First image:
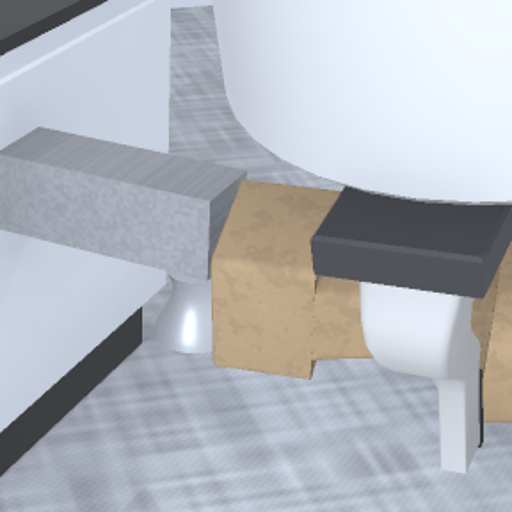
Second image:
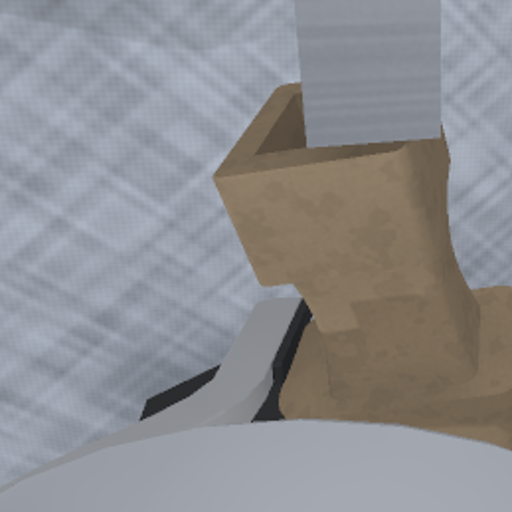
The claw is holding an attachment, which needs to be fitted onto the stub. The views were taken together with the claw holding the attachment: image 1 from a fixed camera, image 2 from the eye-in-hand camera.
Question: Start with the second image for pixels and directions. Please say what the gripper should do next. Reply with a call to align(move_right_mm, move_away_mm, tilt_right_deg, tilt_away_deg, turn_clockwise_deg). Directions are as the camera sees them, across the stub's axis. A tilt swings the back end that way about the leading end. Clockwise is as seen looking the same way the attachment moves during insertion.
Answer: align(5.2, -6.1, -12, 1, 12)
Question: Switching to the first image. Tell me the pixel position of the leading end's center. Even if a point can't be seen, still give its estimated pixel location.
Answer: x=227, y=272
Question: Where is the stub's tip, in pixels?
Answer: x=227, y=225
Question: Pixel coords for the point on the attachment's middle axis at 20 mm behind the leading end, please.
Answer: x=345, y=288
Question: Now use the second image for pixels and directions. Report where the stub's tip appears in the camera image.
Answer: x=374, y=111
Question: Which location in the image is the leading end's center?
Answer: x=332, y=113
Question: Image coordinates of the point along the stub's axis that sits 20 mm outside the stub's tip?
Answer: x=380, y=243
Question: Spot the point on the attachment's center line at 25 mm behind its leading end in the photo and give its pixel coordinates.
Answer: x=379, y=257
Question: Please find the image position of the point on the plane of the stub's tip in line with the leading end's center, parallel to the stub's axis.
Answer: x=330, y=93
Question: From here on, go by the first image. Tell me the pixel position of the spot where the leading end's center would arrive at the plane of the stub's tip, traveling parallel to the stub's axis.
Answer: x=212, y=269
